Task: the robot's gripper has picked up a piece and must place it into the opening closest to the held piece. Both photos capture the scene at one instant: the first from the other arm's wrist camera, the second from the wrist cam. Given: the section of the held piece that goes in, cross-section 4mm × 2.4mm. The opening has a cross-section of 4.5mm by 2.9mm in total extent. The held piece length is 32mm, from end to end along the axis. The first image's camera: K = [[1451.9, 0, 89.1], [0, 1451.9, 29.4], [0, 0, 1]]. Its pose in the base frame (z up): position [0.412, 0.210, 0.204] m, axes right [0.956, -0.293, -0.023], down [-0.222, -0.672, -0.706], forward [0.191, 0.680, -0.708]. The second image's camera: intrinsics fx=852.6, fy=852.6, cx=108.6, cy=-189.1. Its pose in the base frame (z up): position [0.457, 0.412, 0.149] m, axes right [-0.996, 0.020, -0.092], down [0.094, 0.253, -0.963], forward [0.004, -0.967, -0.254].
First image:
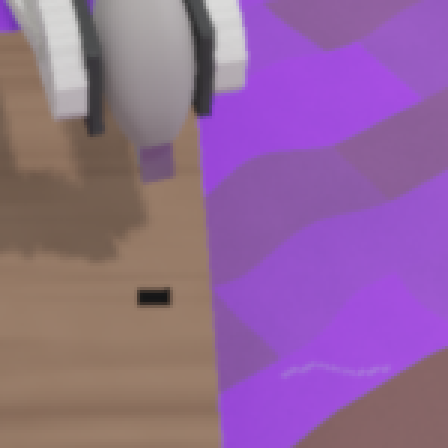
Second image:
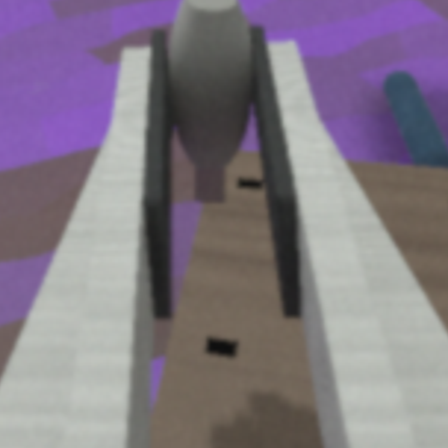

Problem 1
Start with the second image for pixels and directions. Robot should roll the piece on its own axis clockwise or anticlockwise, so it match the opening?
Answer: clockwise
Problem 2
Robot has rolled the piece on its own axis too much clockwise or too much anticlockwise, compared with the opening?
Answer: anticlockwise
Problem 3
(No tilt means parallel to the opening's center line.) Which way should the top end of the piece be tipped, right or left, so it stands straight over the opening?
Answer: It should be tipped left.
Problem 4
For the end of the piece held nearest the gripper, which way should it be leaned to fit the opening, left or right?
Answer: left
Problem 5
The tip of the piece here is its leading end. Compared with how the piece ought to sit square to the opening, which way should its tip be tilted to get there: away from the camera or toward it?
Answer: Toward it
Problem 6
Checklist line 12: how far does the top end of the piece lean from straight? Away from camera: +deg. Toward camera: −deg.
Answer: -6°
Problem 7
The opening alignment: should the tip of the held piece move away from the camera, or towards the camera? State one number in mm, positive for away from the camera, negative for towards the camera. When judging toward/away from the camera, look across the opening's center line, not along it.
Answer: 0.0
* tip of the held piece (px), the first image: (157, 174)
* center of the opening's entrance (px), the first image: (154, 296)
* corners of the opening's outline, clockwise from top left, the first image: (136, 287), (170, 287), (171, 305), (137, 306)
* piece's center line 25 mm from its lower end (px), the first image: (139, 13)
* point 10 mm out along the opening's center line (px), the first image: (154, 251)
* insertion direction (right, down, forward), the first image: [0.02, 0.71, 0.71]
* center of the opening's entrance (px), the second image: (221, 347)
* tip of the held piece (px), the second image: (209, 196)
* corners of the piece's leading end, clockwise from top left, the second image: (194, 189), (223, 190), (224, 203), (194, 202)
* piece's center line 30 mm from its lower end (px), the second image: (211, 7)
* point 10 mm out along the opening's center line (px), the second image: (217, 289)
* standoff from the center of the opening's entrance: 25.4 mm
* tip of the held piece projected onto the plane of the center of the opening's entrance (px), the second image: (220, 347)
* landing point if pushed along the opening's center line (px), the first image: (155, 296)
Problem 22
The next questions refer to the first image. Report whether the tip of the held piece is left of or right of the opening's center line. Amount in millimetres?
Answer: right, 0.1 mm
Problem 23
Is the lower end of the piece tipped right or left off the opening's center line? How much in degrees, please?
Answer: right, 5°
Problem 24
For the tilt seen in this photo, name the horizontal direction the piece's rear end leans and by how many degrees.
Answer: Left, 5°
